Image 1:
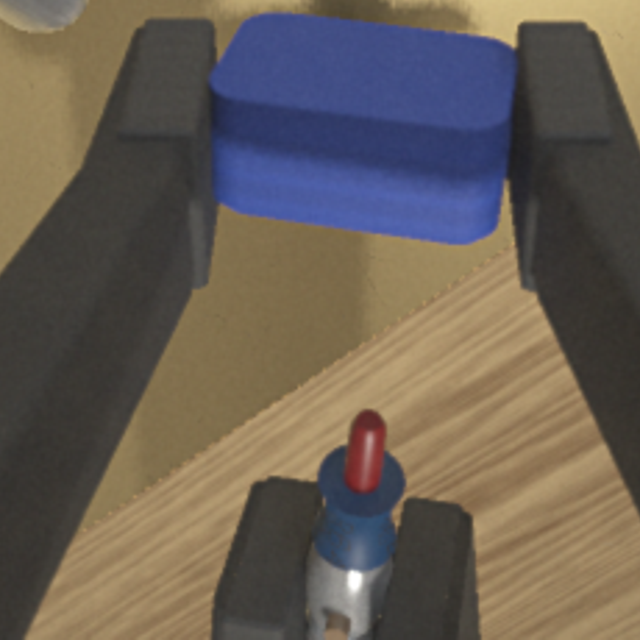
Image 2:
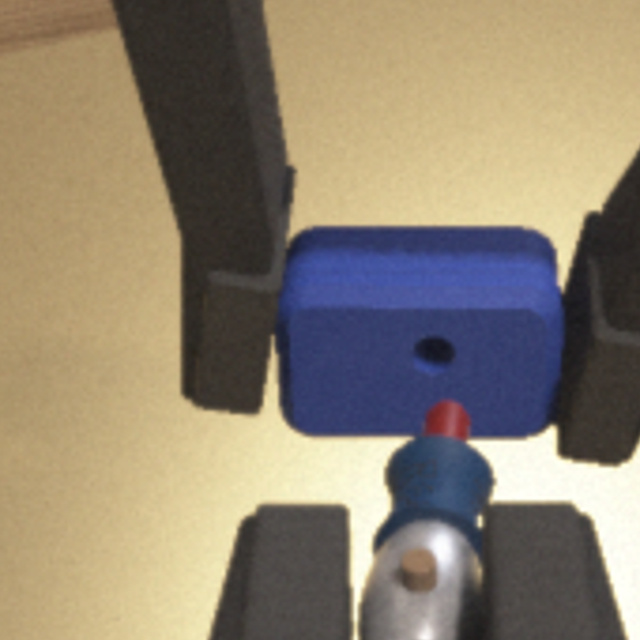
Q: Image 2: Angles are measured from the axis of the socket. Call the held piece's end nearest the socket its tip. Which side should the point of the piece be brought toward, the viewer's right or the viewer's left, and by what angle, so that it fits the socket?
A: The viewer's left, 4°

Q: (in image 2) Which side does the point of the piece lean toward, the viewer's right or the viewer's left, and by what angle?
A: The viewer's right, 4°

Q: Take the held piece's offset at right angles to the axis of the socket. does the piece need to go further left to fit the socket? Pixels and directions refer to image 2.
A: yes

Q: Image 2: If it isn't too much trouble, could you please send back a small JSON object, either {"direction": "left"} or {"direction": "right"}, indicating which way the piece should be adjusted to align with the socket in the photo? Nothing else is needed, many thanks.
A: {"direction": "left"}

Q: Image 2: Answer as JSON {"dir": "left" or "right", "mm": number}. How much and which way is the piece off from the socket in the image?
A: {"dir": "right", "mm": 1.7}

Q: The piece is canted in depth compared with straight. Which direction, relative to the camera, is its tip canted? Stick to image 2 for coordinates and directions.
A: Toward the camera

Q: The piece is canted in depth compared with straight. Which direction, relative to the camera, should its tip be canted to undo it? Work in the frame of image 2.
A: Away from the camera

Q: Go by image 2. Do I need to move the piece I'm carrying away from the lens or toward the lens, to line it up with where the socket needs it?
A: I need to move it away from the lens.

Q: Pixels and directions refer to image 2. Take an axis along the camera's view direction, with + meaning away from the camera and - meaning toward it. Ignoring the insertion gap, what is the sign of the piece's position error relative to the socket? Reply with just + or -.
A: -
